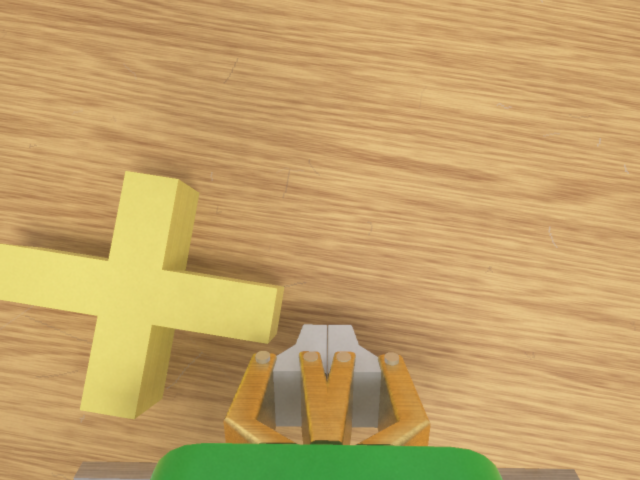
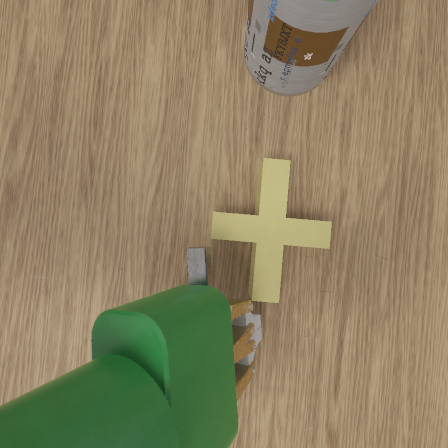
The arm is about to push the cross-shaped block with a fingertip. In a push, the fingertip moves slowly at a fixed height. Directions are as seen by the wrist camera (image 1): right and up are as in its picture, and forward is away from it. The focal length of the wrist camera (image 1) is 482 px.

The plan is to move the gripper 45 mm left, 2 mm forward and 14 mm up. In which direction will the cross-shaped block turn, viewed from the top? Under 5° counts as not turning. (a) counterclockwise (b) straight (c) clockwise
b

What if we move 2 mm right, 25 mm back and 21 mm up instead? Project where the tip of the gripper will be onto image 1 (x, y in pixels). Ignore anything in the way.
[334, 303]

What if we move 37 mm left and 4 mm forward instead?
[229, 348]
